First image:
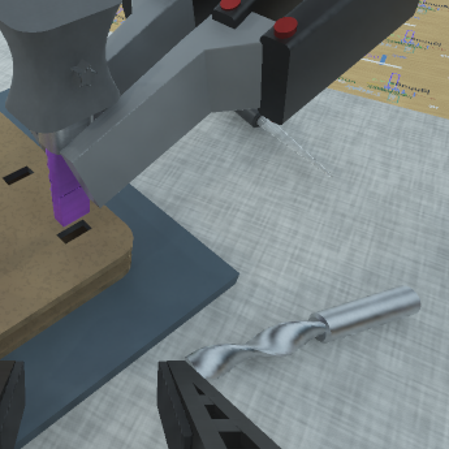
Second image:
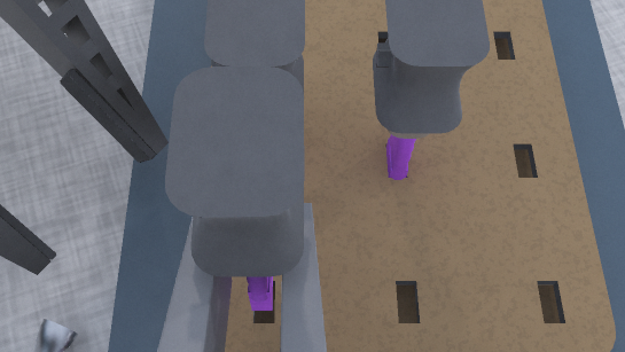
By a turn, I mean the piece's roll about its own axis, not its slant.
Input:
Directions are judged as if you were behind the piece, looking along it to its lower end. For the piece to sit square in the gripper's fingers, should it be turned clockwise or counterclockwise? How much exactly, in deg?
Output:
0 degrees
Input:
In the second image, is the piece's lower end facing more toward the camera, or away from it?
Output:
Away
